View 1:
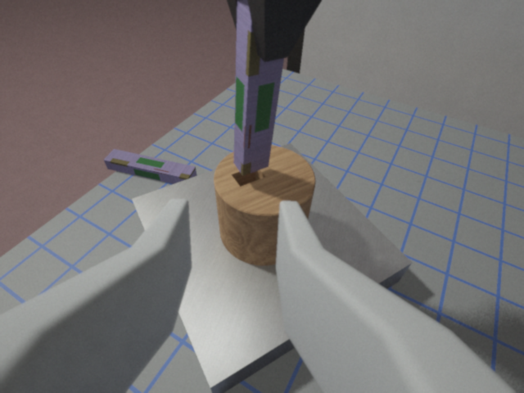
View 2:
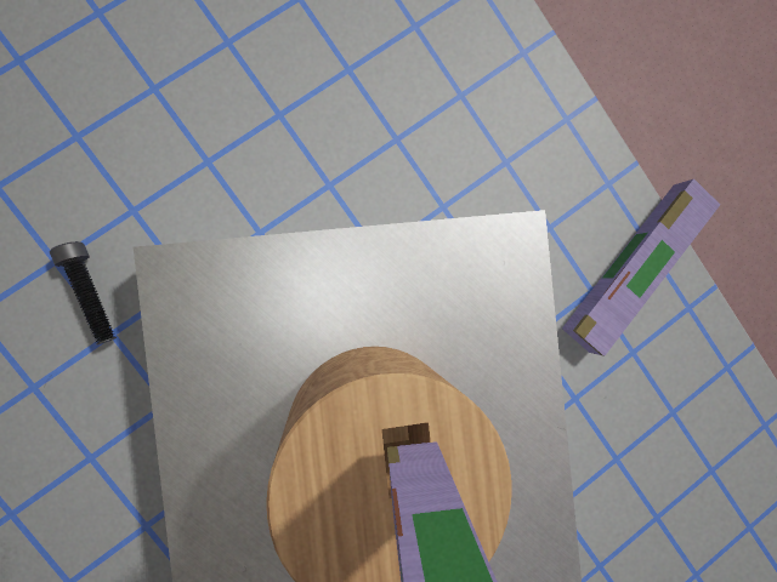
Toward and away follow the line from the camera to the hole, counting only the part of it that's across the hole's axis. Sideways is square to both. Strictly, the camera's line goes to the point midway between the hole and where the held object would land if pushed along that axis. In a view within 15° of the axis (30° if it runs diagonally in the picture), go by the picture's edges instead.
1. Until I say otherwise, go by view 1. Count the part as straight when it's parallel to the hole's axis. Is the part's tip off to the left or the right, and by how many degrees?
The left, 3°
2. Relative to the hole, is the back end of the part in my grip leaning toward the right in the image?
Yes
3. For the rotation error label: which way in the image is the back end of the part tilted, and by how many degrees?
Right, 3°
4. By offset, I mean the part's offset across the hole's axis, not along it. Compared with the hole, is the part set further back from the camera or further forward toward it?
Further back
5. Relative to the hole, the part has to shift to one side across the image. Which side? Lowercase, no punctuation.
left
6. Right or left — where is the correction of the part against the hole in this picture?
Left
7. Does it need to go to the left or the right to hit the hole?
left
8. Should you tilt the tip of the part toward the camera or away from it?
toward
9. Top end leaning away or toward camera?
toward
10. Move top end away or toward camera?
away
